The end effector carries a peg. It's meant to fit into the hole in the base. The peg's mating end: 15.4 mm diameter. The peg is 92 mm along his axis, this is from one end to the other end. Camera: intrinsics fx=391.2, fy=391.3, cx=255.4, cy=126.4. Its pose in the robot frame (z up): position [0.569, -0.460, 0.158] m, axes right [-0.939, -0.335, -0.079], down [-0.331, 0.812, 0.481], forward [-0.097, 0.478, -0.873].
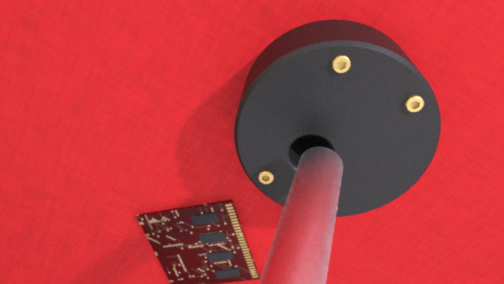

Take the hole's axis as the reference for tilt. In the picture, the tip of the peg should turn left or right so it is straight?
left

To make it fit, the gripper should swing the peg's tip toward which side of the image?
Left

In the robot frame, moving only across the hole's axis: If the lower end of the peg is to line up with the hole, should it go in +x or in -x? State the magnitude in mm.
+x, 1 mm

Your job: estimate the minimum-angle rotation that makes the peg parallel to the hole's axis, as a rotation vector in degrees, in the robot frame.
[4, -11, 0]
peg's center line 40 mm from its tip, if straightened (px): (330, 251)
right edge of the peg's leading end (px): (343, 166)
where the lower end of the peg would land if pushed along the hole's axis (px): (318, 146)
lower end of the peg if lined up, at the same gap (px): (312, 174)

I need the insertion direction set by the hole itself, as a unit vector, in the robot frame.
[0.00, 0.00, -1.00]
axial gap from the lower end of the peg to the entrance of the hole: 12 mm
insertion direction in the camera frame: [0.08, -0.48, 0.87]
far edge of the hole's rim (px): (312, 173)
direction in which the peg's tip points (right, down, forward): [0.27, -0.47, 0.84]
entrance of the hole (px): (310, 155)

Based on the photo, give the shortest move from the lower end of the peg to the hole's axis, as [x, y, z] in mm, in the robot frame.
[1.4, 4.6, 0.0]
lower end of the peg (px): (320, 165)

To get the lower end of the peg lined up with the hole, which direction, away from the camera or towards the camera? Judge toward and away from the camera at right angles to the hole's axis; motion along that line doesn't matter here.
away

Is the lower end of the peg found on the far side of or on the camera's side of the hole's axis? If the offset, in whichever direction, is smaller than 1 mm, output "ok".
camera's side
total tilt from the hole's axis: 11°
